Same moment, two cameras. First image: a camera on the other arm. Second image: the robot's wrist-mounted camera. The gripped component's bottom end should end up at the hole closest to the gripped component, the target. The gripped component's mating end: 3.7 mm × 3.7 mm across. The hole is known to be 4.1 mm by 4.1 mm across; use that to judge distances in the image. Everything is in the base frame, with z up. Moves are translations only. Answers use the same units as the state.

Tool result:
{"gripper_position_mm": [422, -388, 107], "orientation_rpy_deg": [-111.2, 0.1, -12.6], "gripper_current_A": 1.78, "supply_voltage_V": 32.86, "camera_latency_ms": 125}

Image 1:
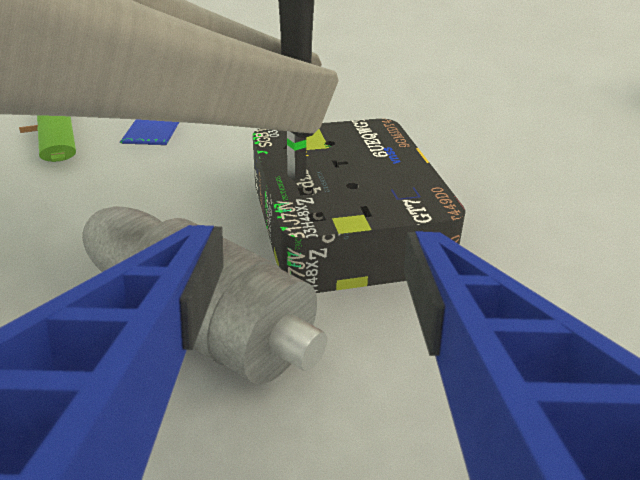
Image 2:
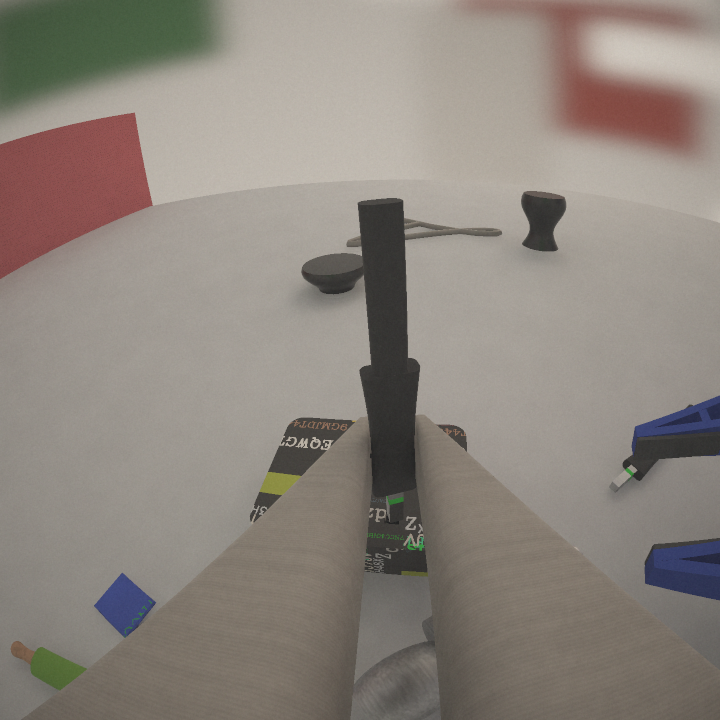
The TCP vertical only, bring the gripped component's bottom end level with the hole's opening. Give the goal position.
[422, -388, 102]
